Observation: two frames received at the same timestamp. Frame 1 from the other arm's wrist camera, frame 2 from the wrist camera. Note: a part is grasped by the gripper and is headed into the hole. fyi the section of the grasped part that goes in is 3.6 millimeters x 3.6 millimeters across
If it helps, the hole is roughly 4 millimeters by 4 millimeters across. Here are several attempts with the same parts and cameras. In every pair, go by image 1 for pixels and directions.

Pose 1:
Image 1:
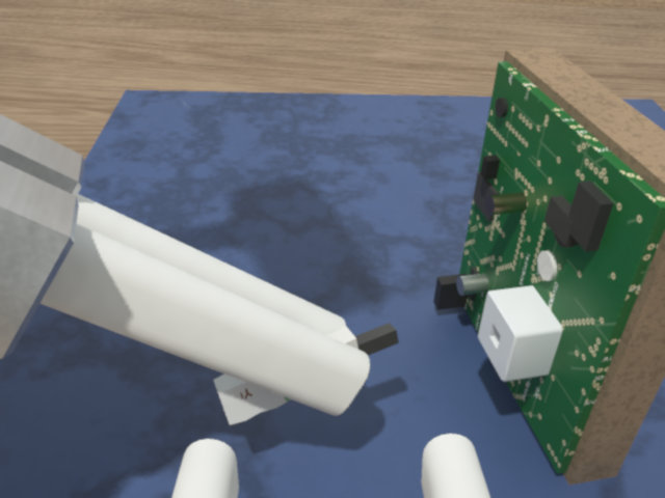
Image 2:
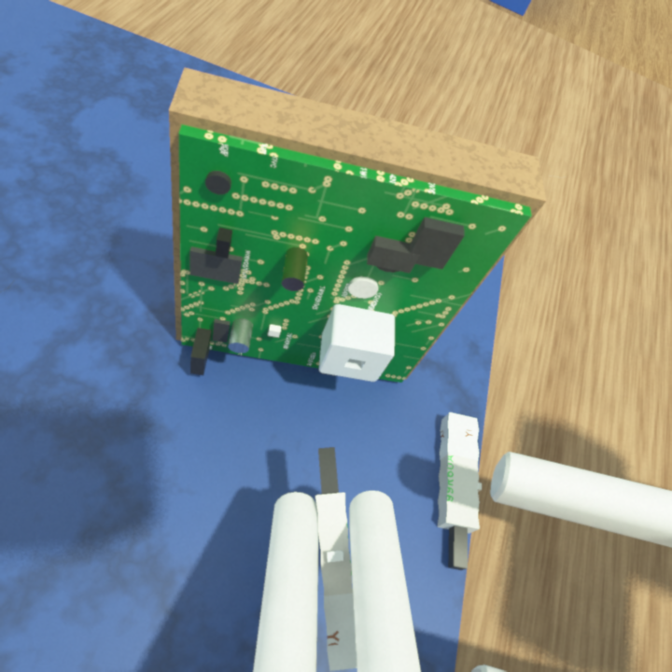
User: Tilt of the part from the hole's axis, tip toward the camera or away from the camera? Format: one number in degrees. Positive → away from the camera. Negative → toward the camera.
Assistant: 2

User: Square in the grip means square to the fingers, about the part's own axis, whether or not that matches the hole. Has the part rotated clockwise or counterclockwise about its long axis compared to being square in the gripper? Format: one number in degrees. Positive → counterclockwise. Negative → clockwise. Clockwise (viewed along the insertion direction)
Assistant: 0

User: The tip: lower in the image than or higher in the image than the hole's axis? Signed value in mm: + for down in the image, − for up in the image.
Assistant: -3.8
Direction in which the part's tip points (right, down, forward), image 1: [0.91, -0.33, 0.25]

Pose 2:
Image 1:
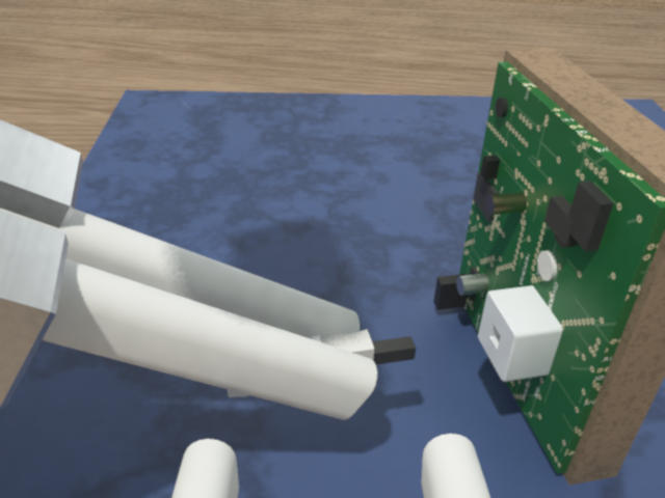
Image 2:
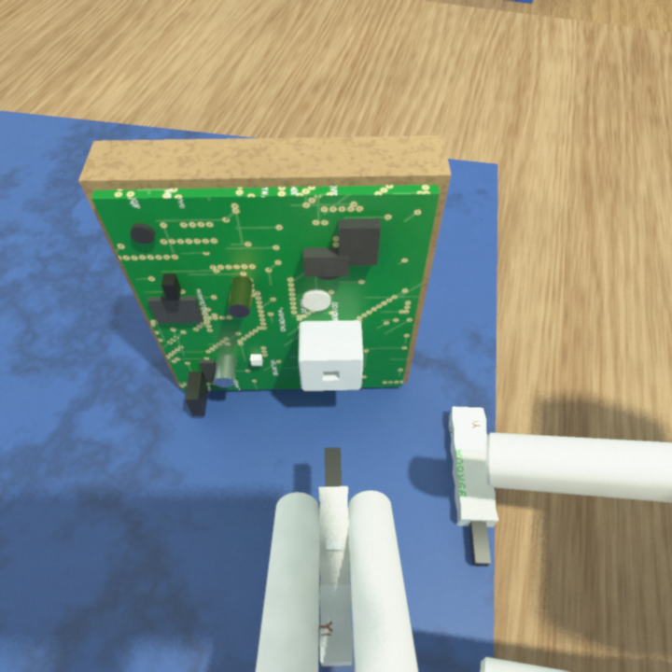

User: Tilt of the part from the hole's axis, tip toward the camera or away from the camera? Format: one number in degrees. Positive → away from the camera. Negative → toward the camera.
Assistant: 0

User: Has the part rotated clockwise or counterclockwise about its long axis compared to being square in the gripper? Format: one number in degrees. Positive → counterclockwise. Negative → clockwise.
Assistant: 0

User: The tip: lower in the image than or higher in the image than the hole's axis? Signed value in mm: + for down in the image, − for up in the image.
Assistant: 0.0
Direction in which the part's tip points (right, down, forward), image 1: [0.98, -0.11, 0.18]

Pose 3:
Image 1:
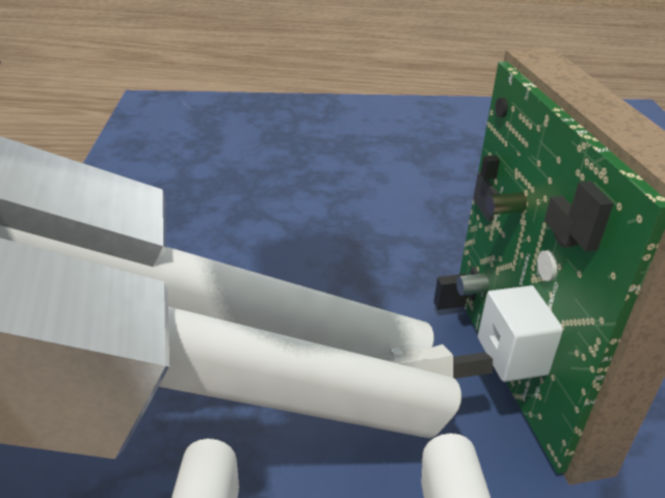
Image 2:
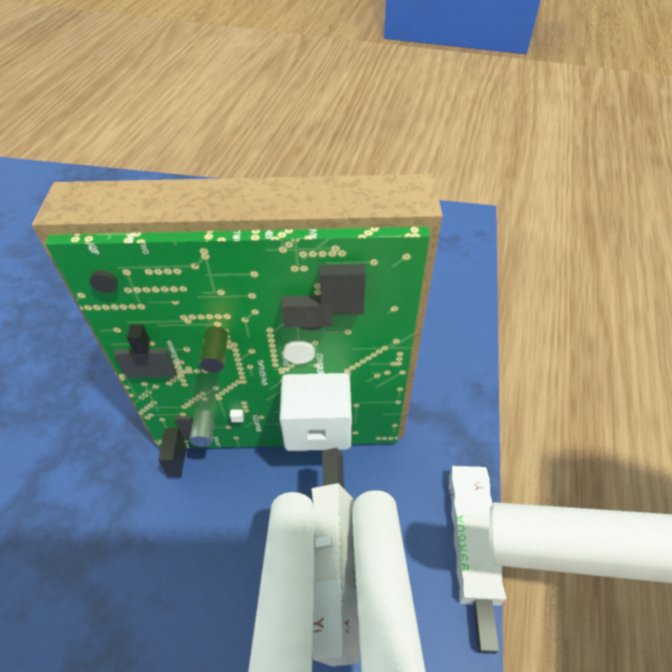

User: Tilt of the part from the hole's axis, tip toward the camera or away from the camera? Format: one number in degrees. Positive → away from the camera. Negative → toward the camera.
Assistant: 0

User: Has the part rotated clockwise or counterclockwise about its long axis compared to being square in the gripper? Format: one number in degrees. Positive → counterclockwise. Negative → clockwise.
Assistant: 22

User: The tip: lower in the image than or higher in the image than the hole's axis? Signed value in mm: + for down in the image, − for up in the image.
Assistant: 5.6
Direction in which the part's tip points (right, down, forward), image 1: [0.98, -0.11, 0.18]

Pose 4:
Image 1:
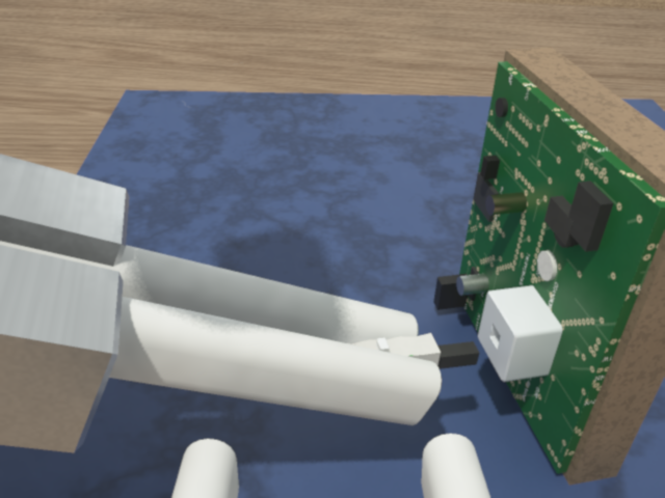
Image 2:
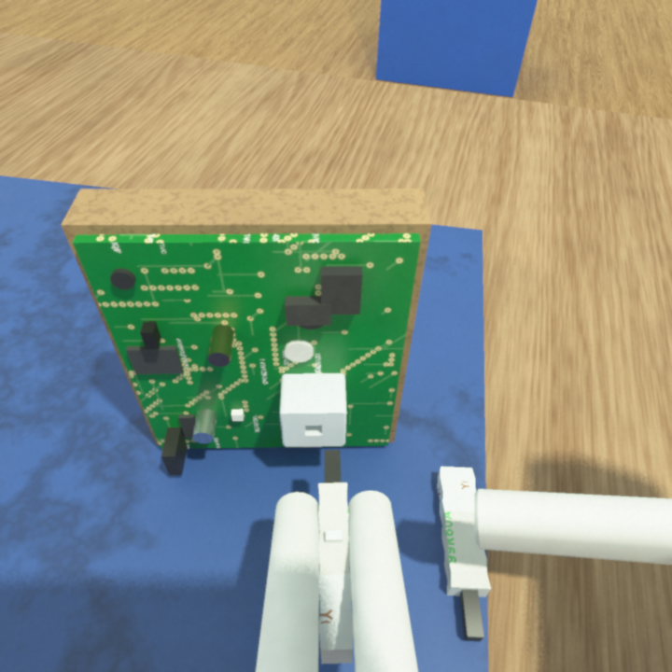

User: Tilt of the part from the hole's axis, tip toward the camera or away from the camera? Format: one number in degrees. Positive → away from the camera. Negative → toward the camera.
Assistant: 2

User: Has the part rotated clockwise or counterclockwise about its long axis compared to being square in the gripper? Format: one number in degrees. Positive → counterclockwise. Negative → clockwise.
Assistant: 0

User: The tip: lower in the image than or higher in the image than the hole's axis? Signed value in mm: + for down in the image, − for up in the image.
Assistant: 3.0
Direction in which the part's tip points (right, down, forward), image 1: [0.98, -0.08, 0.21]

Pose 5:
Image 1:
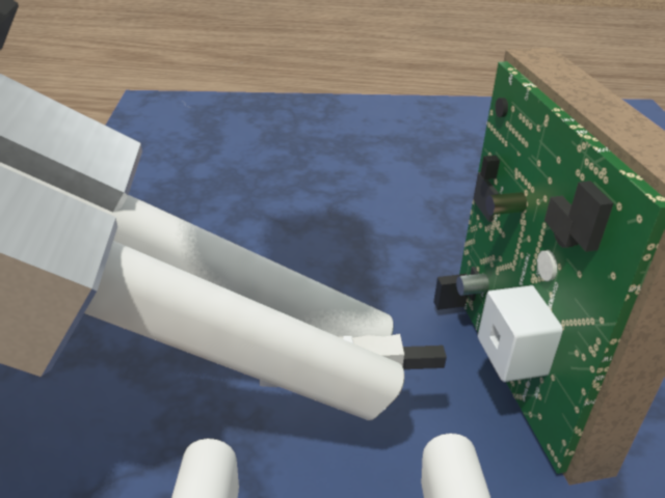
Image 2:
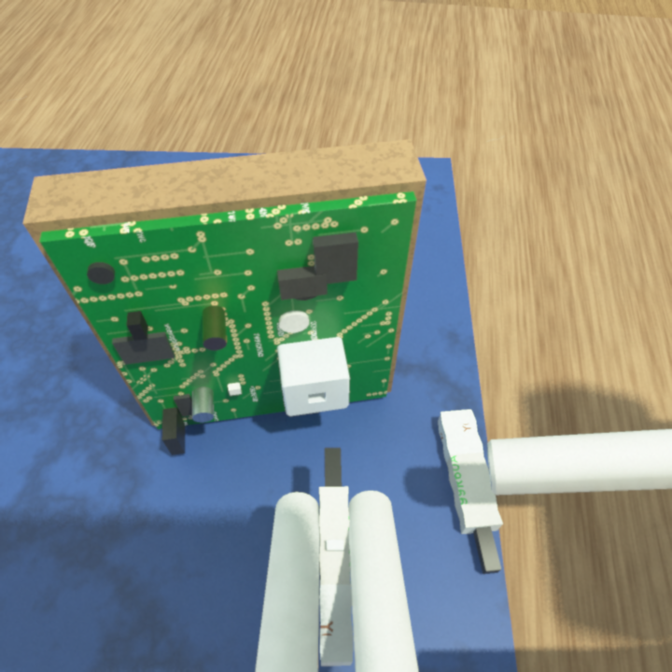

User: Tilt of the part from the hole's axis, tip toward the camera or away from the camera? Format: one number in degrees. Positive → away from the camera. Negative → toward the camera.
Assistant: -5

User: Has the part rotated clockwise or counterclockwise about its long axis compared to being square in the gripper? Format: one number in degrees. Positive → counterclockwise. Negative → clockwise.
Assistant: -2

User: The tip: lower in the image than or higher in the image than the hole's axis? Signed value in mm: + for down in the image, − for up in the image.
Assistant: 2.9
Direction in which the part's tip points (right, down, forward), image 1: [1.00, -0.02, 0.08]

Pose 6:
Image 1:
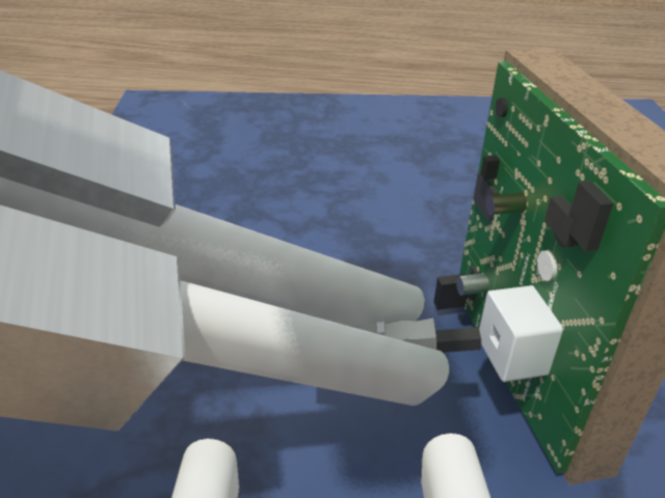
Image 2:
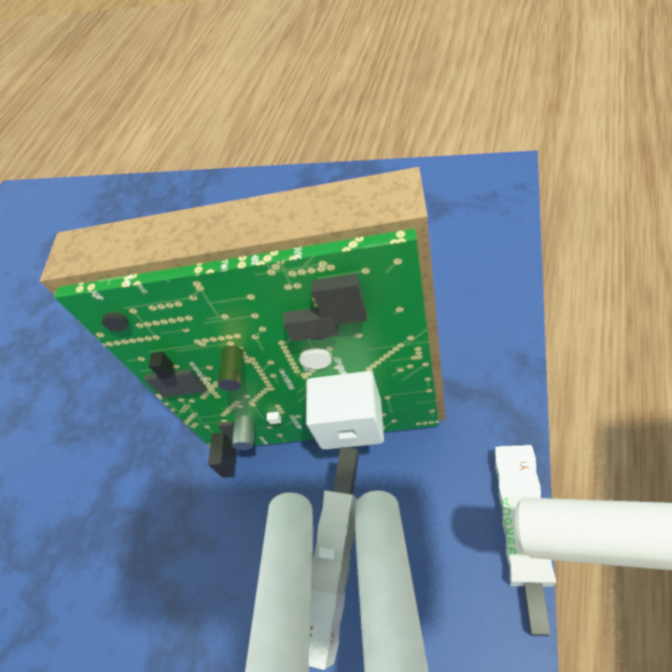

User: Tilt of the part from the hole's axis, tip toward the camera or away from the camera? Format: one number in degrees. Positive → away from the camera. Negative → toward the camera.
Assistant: -16

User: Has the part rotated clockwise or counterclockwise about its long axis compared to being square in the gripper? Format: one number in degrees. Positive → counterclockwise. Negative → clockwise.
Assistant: 12
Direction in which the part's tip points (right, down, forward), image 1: [0.99, -0.09, -0.09]
